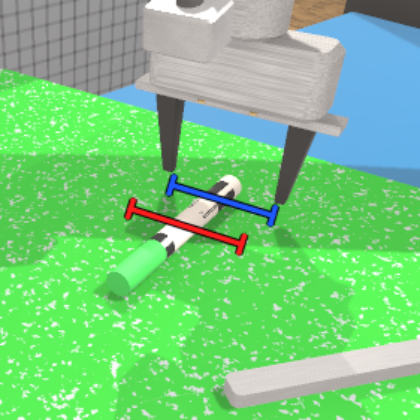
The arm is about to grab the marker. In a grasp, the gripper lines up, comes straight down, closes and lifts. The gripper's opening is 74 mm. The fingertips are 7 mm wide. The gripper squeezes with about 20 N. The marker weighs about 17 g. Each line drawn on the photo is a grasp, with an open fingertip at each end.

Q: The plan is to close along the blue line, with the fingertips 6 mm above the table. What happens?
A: It's held firmly, and lifts cleanly.
